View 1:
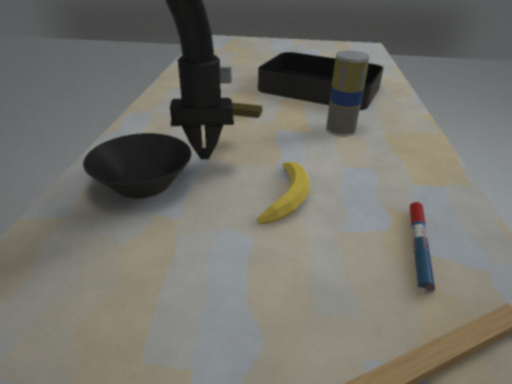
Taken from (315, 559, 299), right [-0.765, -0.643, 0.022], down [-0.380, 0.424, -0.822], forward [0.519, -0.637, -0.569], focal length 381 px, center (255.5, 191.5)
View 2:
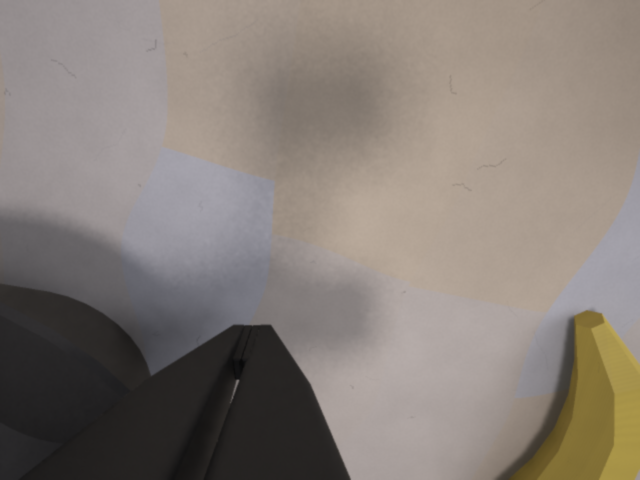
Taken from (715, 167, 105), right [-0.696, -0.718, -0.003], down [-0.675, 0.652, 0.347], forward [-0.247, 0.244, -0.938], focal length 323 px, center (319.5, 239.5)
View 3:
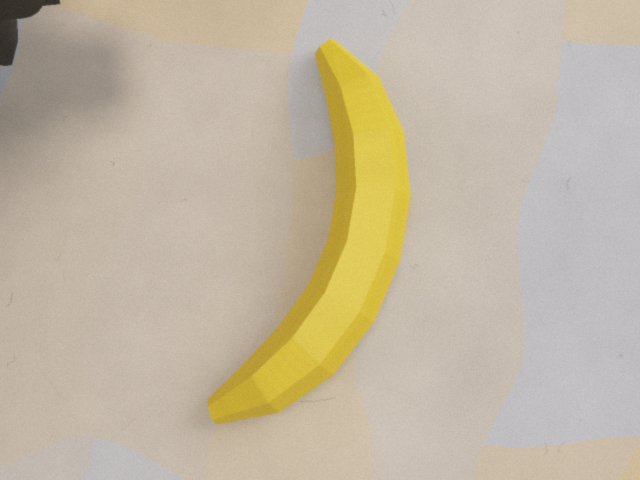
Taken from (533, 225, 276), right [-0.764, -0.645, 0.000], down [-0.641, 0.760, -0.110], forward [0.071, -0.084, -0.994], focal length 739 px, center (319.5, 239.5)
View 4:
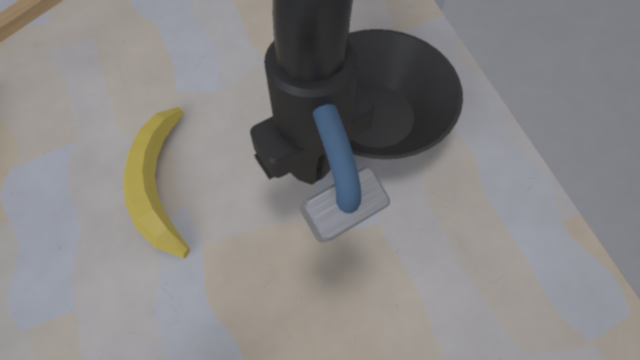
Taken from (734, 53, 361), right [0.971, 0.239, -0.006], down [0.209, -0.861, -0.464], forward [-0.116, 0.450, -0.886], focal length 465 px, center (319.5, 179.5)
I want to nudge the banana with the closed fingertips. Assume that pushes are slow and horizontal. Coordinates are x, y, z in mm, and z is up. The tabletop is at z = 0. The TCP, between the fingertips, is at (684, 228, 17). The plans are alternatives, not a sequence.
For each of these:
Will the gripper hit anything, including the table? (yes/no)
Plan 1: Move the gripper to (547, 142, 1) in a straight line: yes
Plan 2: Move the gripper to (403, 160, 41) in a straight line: no
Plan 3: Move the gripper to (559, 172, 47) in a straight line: no
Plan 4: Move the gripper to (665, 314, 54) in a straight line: yes
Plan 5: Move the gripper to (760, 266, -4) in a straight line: yes
